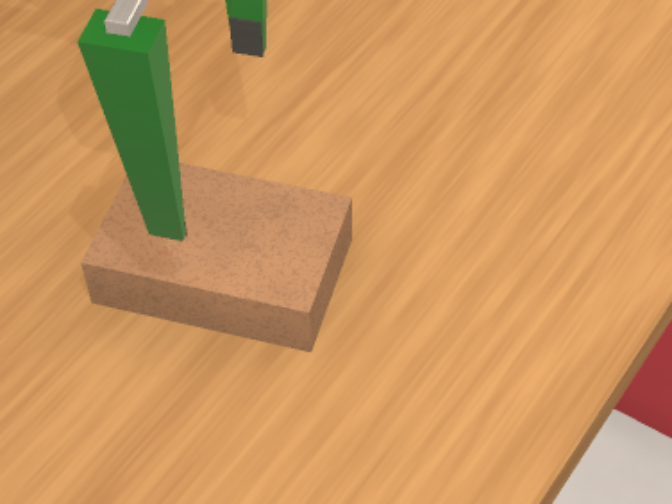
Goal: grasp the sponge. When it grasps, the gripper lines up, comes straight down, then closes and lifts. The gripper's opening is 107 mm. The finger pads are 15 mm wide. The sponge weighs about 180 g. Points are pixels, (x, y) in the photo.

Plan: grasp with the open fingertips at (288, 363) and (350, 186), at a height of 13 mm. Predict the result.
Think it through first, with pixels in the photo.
Way in: clear.
The fingers overlap it by 17 mm from their tips.
Width at the pads: 68 mm
Once gripped, the pads press on it head-on.
Weight: about 180 g
Center of mass: (221, 250), 50 mm horizontally from the middle of where it's gripped
The pads can hold that.
Answer: It's held firmly, and lifts cleanly.
